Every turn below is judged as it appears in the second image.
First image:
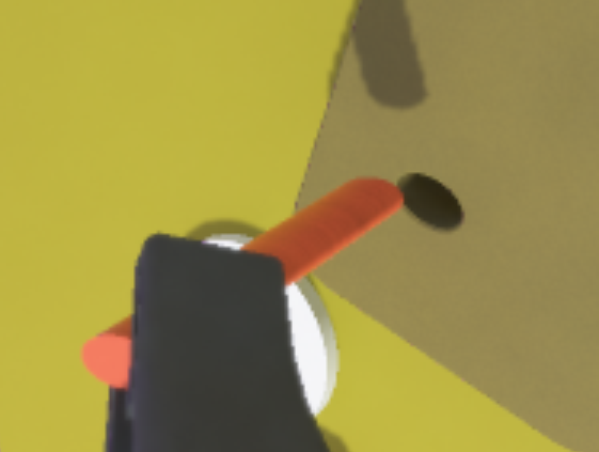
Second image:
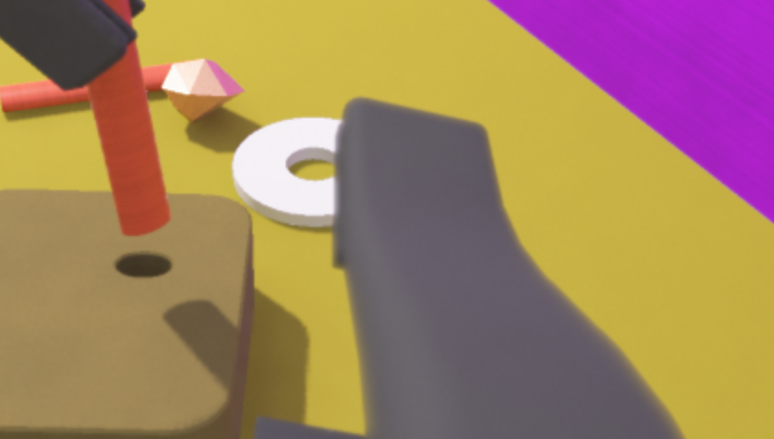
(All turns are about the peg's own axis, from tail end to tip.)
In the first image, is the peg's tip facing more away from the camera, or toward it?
Away
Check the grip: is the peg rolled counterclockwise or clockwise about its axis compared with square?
Counterclockwise
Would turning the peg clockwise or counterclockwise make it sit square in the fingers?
Clockwise
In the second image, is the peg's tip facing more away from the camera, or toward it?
Away
